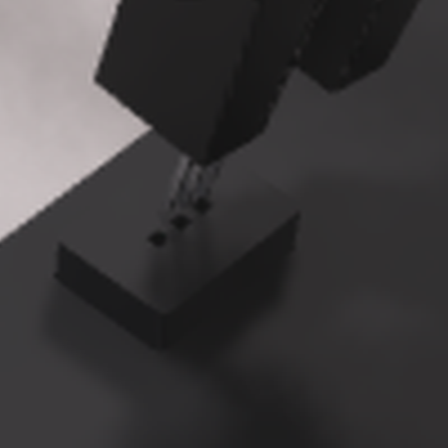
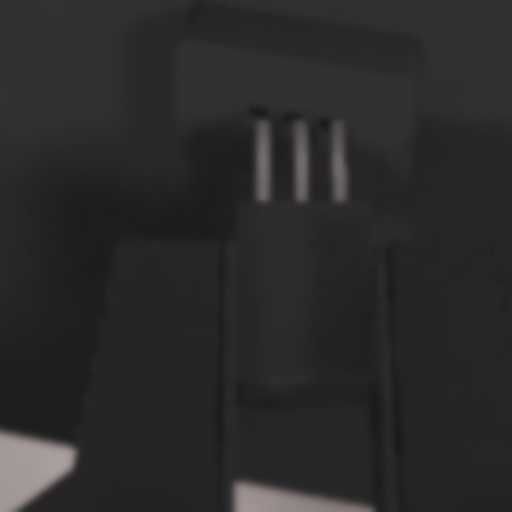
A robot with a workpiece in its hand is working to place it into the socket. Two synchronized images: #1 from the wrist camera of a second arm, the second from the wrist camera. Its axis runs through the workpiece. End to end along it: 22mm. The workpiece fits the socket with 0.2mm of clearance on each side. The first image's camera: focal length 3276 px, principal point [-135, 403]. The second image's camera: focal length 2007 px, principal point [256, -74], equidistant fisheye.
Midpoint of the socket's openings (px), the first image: [180, 222]
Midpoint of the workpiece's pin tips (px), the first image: [182, 205]
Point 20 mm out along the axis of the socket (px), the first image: [203, 32]
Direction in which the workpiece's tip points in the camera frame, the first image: [-0.26, 0.68, 0.69]
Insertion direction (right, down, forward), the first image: [-0.01, 0.65, 0.76]
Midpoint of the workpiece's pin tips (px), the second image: [300, 124]
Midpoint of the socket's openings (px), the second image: [291, 120]
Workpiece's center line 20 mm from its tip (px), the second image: [304, 369]
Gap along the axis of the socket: 0.0008 m
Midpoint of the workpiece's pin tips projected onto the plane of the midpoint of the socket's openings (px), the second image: [303, 115]
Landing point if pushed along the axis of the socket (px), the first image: [181, 213]
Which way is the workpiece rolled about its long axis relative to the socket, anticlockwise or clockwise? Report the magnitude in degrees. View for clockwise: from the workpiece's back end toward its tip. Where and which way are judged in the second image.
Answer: Anticlockwise, 1°
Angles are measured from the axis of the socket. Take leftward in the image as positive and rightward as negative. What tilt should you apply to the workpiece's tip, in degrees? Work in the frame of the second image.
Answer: -14°
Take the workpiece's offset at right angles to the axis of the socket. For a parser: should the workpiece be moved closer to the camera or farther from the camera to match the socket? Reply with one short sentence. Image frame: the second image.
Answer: It should be moved farther from the camera.
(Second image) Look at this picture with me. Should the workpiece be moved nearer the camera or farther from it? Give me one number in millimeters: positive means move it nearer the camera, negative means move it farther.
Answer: -0.7 mm
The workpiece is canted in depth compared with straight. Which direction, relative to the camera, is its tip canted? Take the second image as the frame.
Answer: Toward the camera
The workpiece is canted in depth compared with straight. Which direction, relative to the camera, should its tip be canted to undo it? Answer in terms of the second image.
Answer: Away from the camera
